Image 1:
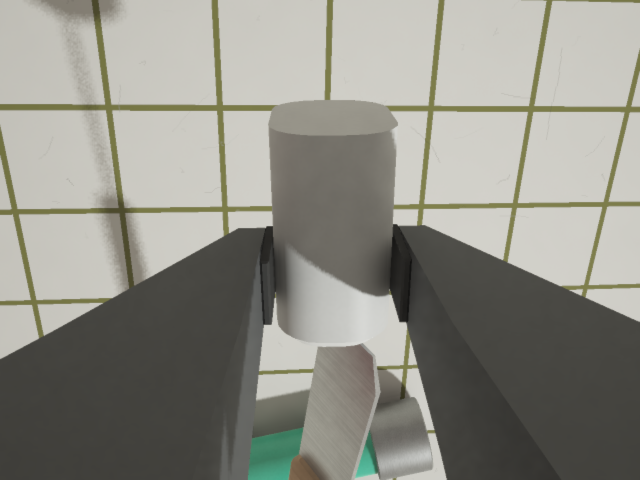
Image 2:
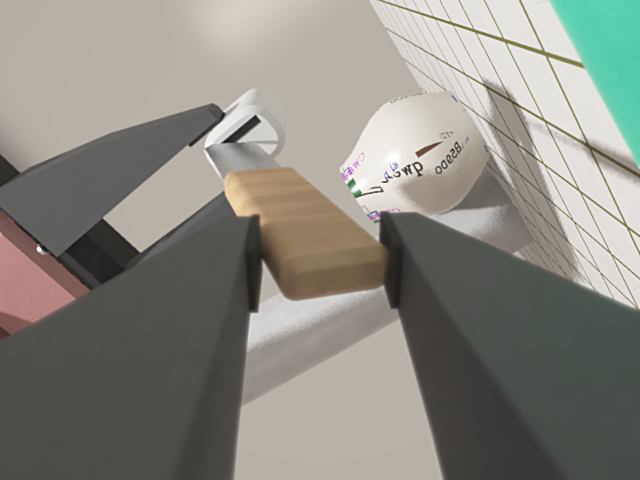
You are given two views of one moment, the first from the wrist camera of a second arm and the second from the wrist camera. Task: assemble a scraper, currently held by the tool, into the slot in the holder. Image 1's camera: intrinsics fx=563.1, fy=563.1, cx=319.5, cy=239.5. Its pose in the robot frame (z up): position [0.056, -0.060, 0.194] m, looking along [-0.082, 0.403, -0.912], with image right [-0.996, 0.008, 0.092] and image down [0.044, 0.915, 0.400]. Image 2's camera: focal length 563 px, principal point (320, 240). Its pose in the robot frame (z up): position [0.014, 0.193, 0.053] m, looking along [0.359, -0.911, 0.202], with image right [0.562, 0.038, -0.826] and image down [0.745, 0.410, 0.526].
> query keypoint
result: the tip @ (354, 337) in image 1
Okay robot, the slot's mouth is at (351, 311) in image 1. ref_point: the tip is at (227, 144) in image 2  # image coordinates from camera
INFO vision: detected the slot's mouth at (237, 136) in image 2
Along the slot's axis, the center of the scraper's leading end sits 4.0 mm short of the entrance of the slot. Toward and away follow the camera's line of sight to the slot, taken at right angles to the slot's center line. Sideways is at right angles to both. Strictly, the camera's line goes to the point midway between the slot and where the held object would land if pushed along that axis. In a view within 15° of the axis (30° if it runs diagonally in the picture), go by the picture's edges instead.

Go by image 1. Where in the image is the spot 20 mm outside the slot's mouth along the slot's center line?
(350, 391)
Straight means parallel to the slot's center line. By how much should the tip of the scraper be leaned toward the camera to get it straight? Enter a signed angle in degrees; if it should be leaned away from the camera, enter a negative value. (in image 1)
-13°
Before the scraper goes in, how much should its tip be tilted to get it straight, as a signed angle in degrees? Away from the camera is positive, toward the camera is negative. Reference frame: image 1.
+13°
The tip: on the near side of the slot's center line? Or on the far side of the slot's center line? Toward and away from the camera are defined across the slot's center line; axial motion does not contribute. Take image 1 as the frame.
Near side
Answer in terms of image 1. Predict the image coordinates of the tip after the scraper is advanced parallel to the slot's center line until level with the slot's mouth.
(355, 320)
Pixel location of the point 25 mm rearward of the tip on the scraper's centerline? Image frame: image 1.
(337, 412)
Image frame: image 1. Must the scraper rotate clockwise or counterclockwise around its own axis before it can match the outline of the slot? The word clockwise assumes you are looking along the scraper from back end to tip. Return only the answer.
Counterclockwise
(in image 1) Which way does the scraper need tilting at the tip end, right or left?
Left
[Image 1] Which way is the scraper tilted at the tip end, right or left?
Right
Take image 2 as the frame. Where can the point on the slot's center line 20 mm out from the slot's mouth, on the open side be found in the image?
(231, 151)
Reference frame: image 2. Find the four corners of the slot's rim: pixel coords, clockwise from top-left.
(212, 149), (255, 114), (262, 122), (219, 157)
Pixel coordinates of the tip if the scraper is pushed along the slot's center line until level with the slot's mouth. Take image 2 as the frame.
(229, 141)
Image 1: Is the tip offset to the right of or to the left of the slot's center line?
Right
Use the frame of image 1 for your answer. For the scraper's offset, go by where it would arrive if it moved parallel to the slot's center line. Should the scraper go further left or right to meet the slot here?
left
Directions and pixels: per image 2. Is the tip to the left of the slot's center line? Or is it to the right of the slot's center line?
Left
